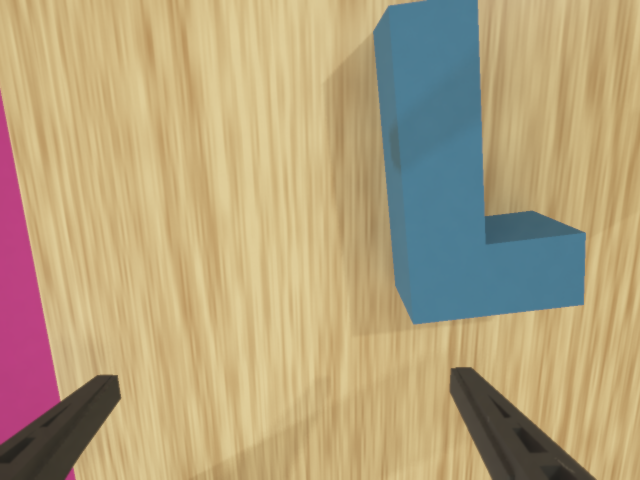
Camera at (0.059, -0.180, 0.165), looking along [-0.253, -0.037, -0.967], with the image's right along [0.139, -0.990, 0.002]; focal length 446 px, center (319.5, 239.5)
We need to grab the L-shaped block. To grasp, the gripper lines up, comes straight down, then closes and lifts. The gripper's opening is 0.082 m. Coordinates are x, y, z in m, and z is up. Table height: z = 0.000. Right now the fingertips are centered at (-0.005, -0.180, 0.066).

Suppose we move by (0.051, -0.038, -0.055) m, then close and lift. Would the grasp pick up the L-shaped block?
Yes.

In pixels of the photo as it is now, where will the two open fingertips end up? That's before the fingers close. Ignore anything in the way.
(304, 176) and (544, 171)

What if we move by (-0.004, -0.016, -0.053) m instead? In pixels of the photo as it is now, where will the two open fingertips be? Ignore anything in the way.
(225, 319) and (448, 315)

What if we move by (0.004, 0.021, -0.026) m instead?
(86, 317) and (358, 312)

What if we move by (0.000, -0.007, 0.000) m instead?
(148, 389) and (477, 382)

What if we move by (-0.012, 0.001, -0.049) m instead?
(174, 336) and (401, 331)

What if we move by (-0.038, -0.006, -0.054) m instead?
(193, 392) and (404, 388)

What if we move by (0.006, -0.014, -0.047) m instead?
(218, 299) and (454, 294)

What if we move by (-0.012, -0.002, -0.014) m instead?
(148, 394) and (434, 388)
